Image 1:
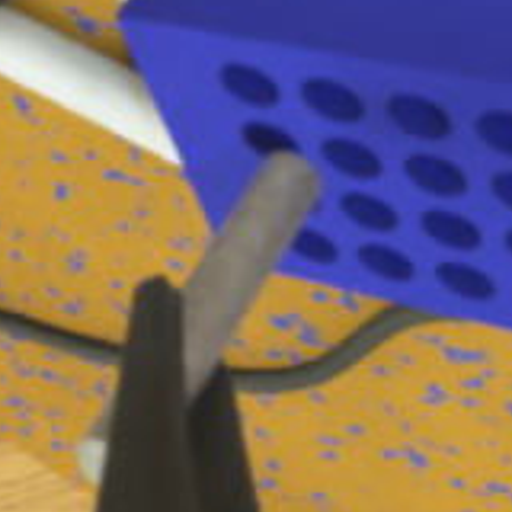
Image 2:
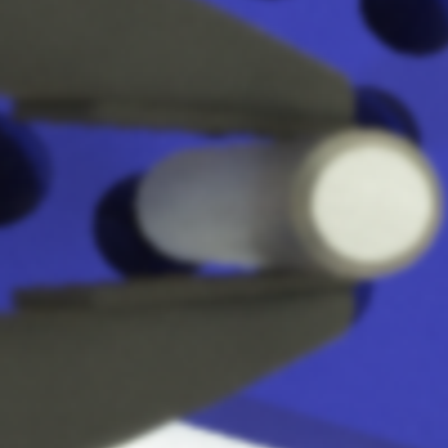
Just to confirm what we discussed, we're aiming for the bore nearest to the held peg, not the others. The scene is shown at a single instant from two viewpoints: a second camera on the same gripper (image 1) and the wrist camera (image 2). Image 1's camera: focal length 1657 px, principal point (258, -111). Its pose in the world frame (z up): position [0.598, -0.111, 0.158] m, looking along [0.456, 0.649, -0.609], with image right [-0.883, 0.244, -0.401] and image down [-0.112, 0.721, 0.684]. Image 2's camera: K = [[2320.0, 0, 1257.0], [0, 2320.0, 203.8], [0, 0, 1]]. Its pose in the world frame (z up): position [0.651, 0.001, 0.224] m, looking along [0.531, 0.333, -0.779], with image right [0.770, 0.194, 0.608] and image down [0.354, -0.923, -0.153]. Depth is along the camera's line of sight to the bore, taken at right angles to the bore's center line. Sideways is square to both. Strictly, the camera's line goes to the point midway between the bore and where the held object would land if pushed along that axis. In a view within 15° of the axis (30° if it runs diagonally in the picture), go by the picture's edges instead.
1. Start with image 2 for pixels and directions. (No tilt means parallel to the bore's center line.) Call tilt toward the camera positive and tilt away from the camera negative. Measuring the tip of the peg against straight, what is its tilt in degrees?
-7°

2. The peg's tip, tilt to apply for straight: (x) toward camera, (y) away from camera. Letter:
x

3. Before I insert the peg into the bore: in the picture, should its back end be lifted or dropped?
Lifted

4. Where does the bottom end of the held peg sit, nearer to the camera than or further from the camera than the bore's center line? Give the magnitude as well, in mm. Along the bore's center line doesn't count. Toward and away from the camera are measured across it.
0 mm

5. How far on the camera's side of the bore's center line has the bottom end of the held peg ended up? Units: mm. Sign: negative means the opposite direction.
0
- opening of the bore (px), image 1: (331, 101)
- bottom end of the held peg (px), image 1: (296, 170)
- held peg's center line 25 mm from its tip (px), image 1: (195, 330)
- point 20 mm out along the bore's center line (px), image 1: (265, 235)
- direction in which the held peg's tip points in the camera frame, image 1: [0.44, -0.56, 0.70]
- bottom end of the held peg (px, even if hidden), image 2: (196, 204)
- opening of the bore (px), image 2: (156, 227)
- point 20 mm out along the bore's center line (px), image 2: (231, 181)
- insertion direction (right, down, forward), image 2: [-0.61, 0.15, 0.78]
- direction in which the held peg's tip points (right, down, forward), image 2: [-0.58, 0.00, 0.82]
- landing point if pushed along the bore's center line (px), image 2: (158, 227)
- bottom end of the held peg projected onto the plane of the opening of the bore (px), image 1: (330, 101)
